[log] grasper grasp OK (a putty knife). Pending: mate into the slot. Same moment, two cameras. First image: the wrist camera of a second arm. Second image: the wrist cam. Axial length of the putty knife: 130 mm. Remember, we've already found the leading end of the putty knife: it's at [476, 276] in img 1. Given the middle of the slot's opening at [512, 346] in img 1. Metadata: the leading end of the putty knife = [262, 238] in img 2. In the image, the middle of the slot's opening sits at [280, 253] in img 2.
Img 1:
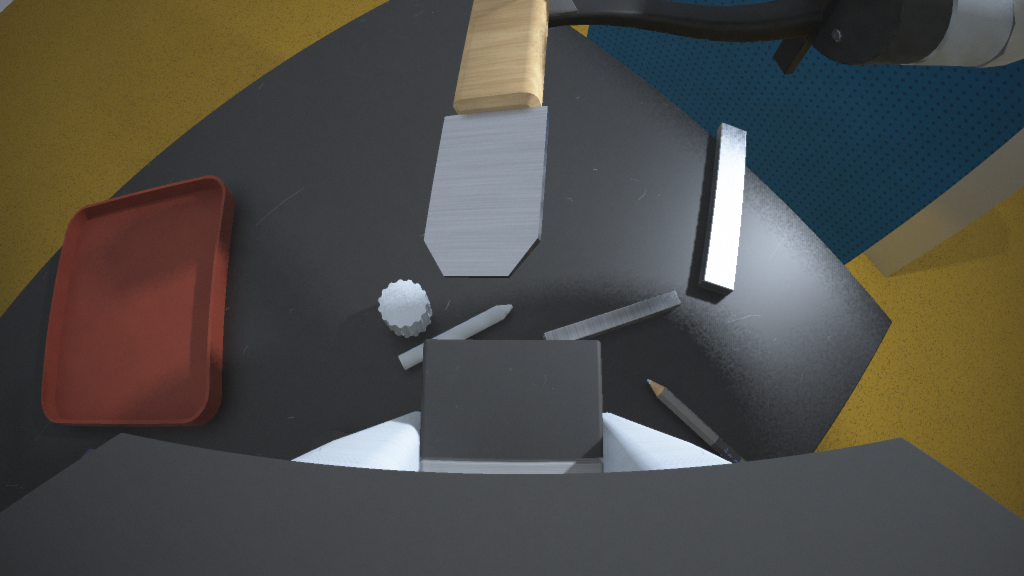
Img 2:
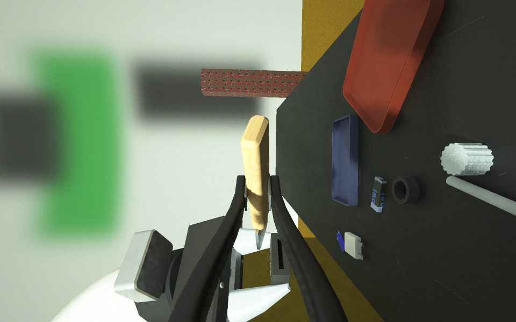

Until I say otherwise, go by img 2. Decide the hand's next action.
Swing the putty knife's tail end 5° away from the camera, pivoting on its tip. Twist it 16° counterclockwise, as seen from its tail end. Shift the putty knife 16.2 mm right and 5.6 mm toward the camera. Then slide it straight in.

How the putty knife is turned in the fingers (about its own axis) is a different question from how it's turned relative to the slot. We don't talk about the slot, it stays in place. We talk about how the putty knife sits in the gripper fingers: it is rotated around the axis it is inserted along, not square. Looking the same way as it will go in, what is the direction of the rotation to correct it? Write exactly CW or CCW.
CCW

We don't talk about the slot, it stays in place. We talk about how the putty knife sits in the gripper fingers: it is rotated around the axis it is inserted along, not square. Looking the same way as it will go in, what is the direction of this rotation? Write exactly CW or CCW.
CW
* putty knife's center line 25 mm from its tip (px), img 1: [488, 169]
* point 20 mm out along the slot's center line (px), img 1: [512, 264]
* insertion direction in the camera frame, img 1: [-0.01, 0.95, -0.30]
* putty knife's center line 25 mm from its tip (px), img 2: [261, 226]
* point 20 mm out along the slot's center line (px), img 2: [282, 242]
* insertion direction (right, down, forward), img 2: [0.00, 0.70, 0.71]
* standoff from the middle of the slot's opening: 11.5 mm
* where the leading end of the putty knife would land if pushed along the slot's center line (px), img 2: [262, 244]
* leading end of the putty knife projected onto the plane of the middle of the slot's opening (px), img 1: [474, 331]

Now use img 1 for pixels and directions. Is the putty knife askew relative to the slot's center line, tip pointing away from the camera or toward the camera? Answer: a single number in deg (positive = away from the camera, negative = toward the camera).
3

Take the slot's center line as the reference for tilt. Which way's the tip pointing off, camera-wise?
Away from the camera.

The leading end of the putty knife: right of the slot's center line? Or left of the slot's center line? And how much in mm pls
left, 8.0 mm
